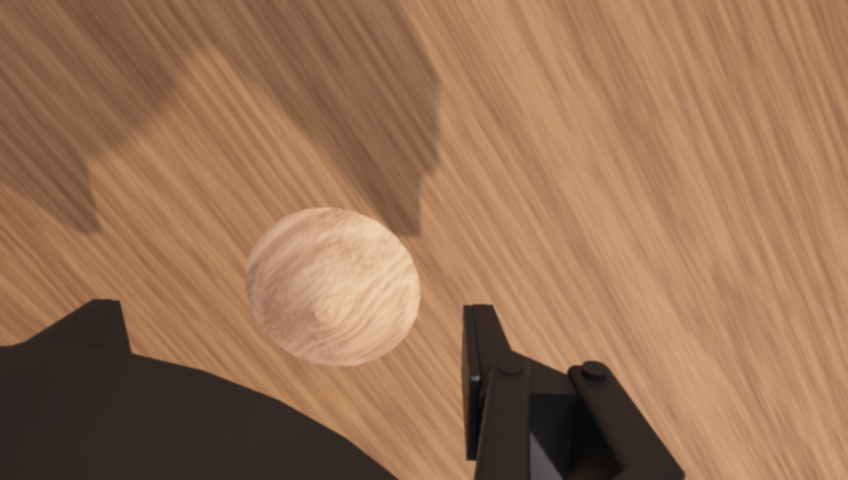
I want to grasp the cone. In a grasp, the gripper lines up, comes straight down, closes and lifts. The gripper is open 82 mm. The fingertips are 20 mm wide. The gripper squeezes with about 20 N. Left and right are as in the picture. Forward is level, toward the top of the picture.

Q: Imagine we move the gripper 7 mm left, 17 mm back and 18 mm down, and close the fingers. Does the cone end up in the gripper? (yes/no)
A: no

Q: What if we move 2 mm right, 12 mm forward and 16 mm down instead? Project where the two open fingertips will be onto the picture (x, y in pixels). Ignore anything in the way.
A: [160, 265] and [468, 268]

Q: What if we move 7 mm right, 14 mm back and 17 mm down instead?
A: [195, 348] and [483, 352]
